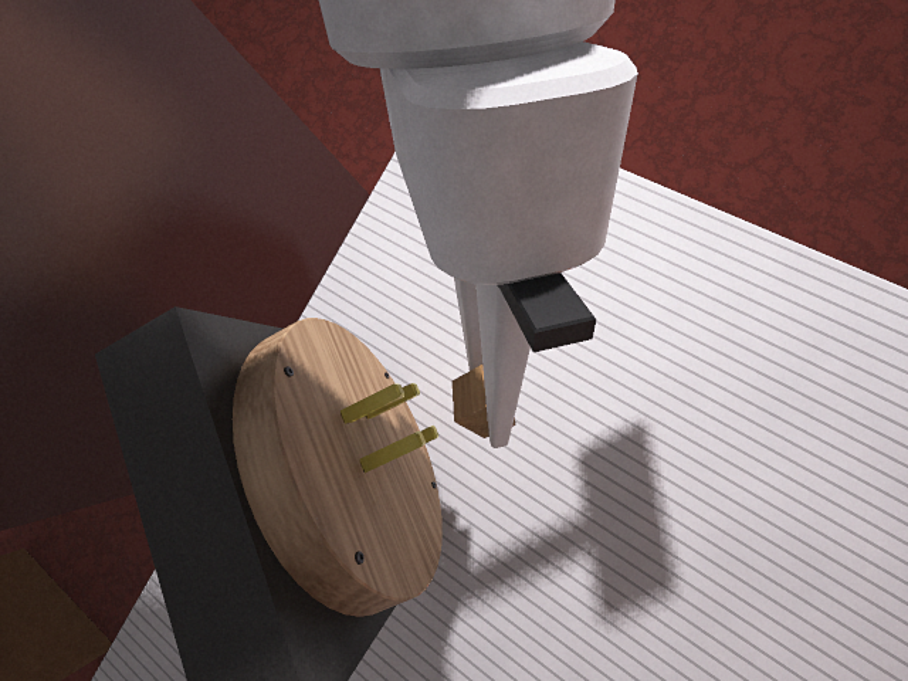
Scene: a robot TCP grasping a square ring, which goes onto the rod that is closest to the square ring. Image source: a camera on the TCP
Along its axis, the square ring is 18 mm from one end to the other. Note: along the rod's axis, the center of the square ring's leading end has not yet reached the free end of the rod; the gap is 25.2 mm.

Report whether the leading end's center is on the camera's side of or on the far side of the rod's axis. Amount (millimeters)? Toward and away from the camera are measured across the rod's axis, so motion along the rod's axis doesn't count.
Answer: far side, 3 mm

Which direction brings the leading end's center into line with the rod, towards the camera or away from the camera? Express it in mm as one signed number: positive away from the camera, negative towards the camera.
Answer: -3

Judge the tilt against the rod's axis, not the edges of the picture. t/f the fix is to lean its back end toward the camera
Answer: false

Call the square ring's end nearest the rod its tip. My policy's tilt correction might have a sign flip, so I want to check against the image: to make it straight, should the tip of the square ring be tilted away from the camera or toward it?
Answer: The tip should be tilted toward the camera.

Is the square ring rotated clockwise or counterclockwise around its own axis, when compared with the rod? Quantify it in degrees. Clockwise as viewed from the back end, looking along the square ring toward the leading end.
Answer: clockwise, 35.9°
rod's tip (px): x=422, y=437
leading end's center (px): x=468, y=409
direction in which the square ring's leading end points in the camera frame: [-0.76, 0.45, 0.47]
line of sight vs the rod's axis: 71.4°
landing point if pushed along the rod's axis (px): x=421, y=431
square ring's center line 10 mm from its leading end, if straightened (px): x=486, y=400
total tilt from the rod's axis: 19.5°
